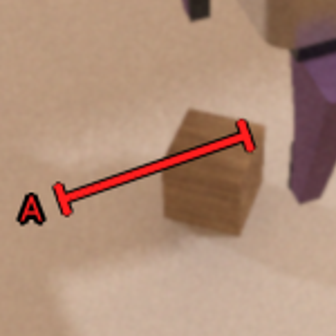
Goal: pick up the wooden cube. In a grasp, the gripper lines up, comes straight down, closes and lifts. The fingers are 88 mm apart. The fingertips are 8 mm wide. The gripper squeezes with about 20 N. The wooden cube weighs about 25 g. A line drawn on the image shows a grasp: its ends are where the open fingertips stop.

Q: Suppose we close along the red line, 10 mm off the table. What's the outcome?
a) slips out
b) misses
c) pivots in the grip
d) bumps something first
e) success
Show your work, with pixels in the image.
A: Open fingertips: [62, 199] and [245, 135]
Way in: clear.
The fingers overlap it by 24 mm from their tips.
They meet a corner or a slope.
That's too steep for friction to hold.
Answer: a
